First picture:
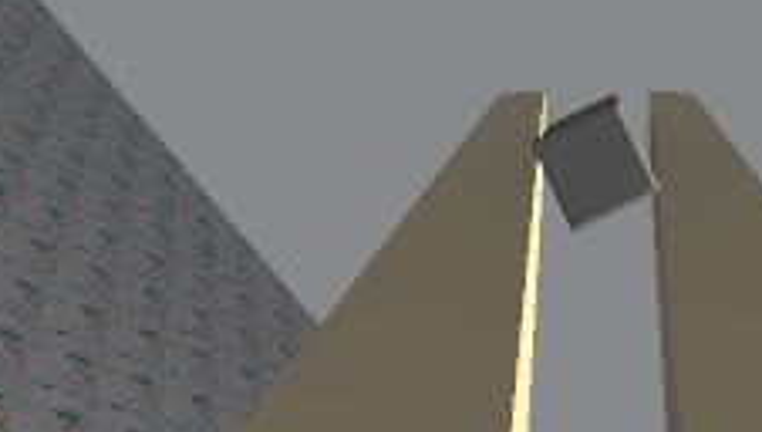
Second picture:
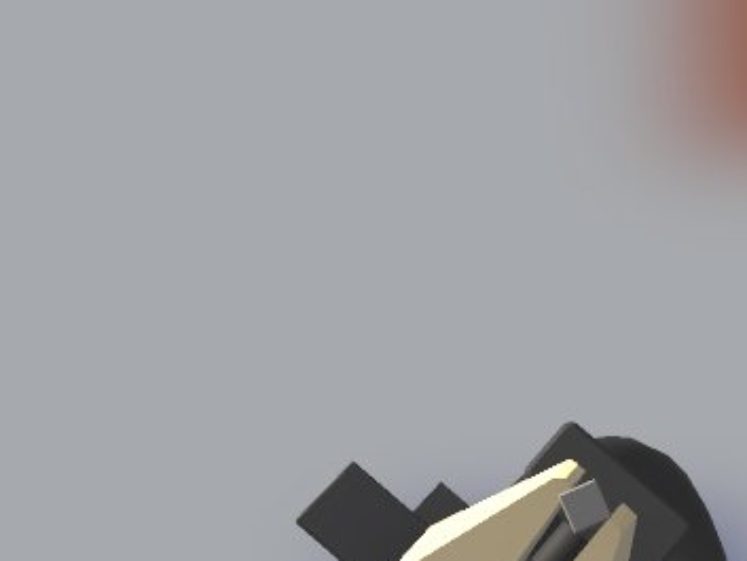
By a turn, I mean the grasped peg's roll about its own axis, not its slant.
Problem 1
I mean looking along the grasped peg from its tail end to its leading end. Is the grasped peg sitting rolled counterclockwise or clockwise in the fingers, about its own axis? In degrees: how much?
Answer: counterclockwise, 26°
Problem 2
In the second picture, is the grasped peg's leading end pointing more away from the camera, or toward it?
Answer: toward
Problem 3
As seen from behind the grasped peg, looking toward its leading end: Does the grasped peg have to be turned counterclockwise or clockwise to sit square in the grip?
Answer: clockwise
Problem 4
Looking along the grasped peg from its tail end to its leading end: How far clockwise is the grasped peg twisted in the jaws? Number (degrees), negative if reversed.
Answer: -26
